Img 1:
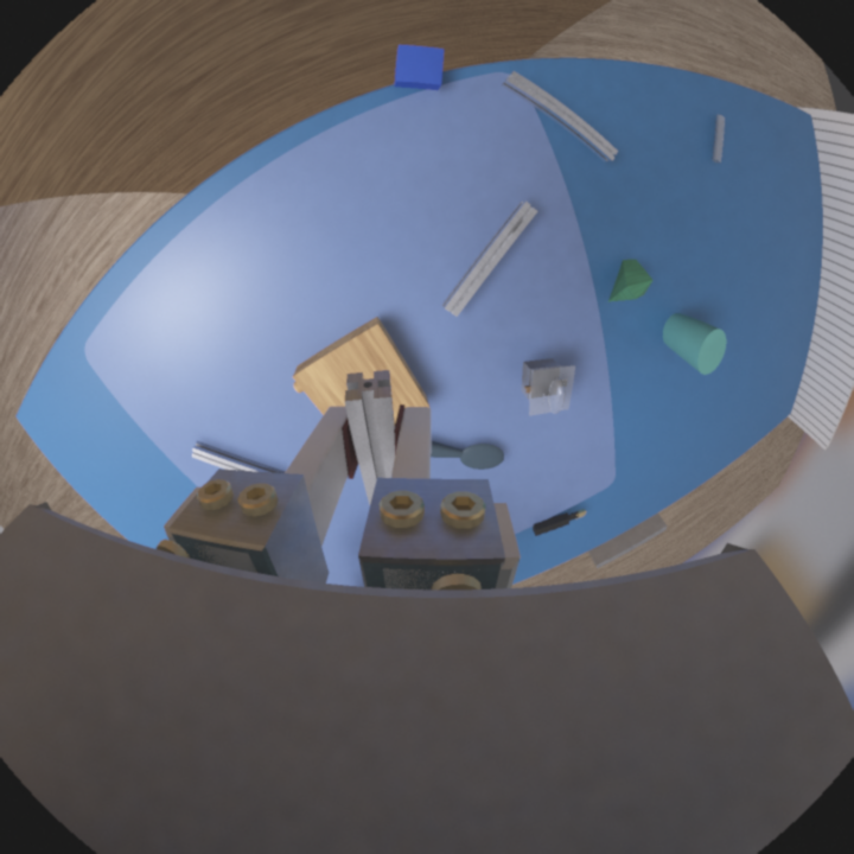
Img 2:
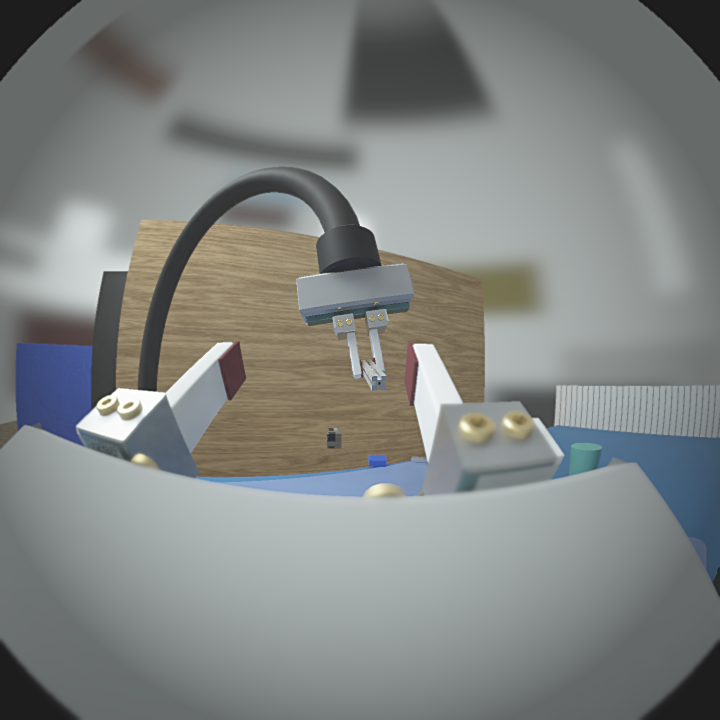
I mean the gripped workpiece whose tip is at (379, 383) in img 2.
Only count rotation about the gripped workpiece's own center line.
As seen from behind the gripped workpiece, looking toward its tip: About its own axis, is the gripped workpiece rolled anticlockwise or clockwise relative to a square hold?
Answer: Anticlockwise
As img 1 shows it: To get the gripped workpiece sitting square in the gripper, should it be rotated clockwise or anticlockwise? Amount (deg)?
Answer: Clockwise, 8°
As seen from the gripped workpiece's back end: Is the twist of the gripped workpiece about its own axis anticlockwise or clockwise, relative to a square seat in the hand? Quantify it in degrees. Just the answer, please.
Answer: Anticlockwise, 8°
